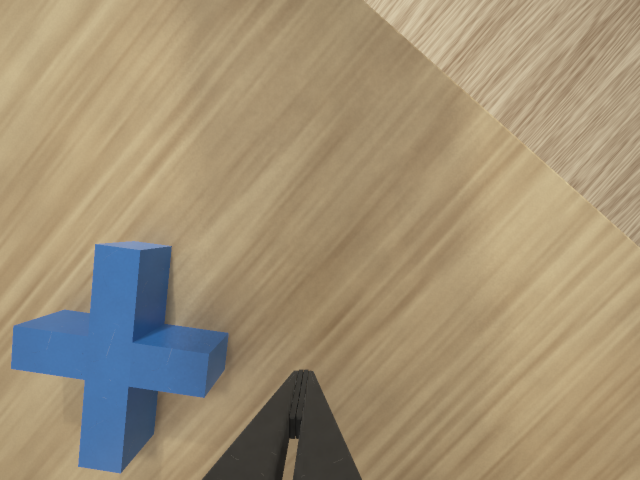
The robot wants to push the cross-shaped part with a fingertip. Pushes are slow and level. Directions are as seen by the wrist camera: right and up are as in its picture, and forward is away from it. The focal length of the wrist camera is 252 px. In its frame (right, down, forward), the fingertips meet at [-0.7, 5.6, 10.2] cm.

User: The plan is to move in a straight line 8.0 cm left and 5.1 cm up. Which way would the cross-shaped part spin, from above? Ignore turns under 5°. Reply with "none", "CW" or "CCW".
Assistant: CCW
